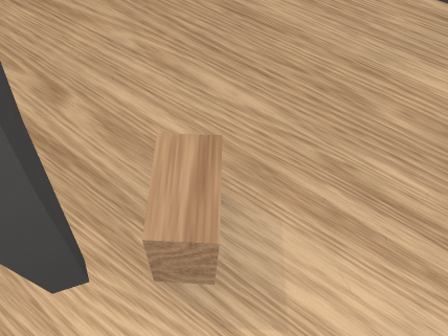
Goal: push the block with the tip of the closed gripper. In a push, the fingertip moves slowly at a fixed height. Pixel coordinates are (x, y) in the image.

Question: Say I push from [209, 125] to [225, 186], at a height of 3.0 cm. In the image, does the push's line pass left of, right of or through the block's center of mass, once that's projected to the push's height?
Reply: Right of it

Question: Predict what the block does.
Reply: It slides, and turns clockwise by about 25° (seen from above).
